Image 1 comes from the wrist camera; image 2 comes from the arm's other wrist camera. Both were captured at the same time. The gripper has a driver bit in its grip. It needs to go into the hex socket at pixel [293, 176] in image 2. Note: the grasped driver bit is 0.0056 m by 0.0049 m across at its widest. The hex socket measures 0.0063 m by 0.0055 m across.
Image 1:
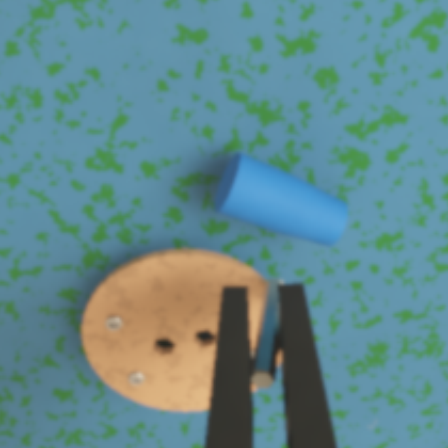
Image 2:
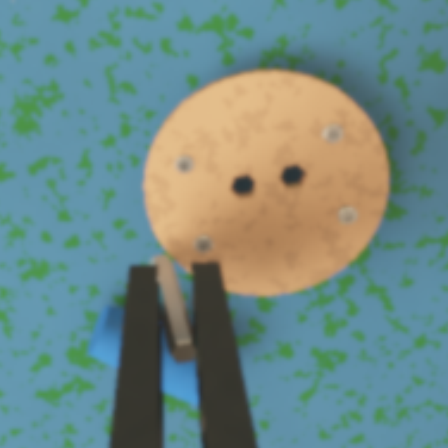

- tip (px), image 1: (275, 285)
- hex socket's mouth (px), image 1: (164, 346)
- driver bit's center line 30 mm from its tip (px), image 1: (262, 379)
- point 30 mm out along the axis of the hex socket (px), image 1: (152, 447)
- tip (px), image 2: (160, 264)
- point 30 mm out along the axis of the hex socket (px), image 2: (320, 248)
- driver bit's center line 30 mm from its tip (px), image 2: (183, 351)
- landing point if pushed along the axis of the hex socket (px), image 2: (160, 260)
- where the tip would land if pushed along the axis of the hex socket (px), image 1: (275, 281)

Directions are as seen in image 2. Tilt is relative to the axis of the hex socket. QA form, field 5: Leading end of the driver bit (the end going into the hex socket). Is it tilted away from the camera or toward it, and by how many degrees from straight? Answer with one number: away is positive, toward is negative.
-2°

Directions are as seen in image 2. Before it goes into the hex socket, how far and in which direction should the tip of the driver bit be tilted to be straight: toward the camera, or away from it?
2° away from the camera

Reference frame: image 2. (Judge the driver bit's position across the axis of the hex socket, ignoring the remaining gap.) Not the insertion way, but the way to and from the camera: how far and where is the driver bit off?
15 mm too far from the camera

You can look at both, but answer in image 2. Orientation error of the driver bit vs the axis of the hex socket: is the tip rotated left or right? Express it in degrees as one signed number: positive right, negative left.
-9

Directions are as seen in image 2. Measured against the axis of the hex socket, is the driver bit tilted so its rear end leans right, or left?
right

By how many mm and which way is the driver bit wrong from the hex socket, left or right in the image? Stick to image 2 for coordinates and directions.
32 mm left

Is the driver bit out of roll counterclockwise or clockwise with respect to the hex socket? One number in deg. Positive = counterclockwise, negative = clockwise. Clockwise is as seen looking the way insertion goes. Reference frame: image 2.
-10

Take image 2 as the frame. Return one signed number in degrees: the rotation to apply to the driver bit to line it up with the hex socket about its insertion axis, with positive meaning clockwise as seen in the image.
-10

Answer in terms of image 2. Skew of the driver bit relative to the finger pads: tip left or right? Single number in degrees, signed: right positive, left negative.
-8

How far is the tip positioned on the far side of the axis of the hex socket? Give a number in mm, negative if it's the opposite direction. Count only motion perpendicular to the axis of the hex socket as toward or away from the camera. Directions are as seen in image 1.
-21
